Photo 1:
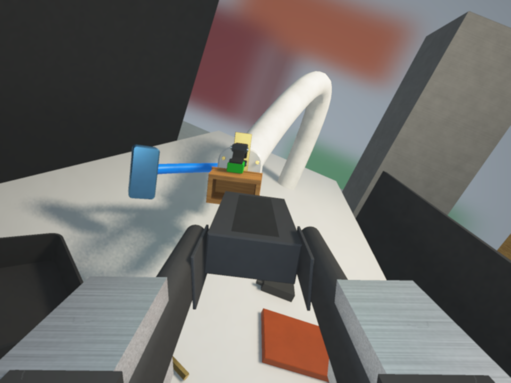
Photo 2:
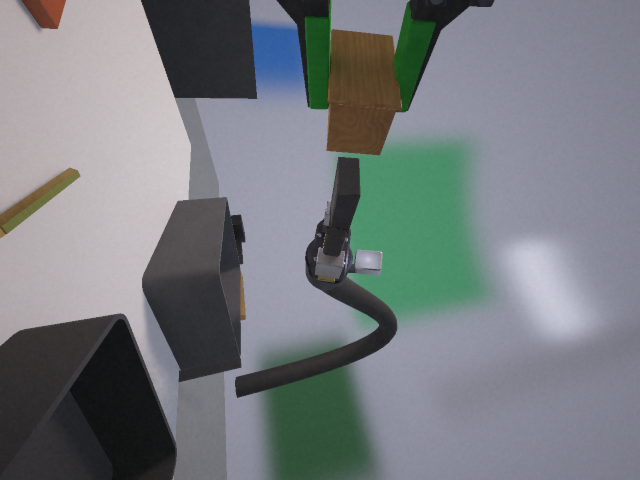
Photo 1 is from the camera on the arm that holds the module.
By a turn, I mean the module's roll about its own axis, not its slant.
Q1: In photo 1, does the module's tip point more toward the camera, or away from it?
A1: Away
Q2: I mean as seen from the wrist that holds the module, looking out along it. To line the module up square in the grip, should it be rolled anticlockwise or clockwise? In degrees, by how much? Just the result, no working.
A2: Anticlockwise, 7 deg
